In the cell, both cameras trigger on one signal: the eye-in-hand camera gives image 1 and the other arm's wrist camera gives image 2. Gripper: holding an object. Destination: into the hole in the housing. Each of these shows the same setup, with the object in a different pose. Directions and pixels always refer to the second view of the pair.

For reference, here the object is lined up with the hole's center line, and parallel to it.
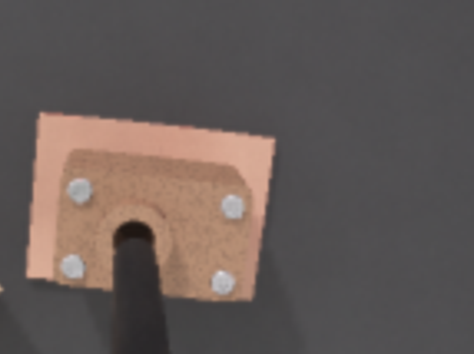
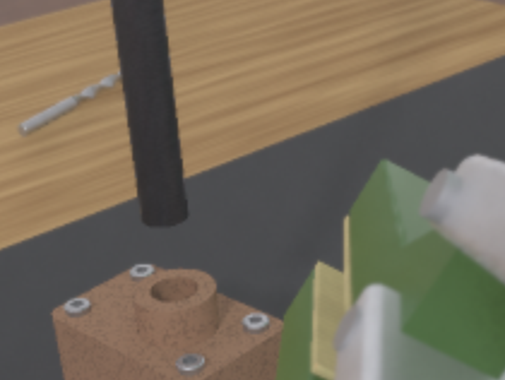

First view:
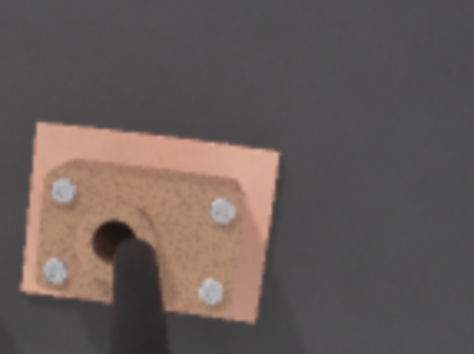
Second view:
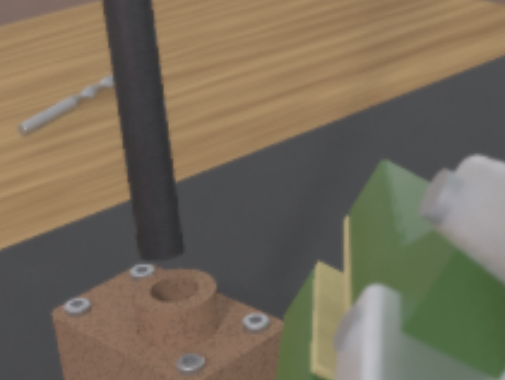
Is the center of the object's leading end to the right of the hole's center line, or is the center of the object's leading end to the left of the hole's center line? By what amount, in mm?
1.8 mm left
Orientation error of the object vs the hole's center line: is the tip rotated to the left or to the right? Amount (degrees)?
0 deg
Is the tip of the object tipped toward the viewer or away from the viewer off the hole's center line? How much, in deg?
7 deg toward
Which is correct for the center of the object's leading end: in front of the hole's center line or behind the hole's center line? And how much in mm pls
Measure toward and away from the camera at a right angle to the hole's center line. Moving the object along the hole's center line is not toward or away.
6.0 mm behind
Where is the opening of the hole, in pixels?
[174, 289]
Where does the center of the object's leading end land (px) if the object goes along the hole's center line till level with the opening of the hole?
[164, 277]
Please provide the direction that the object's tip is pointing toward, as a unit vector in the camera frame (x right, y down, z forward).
[0.10, 0.93, 0.34]
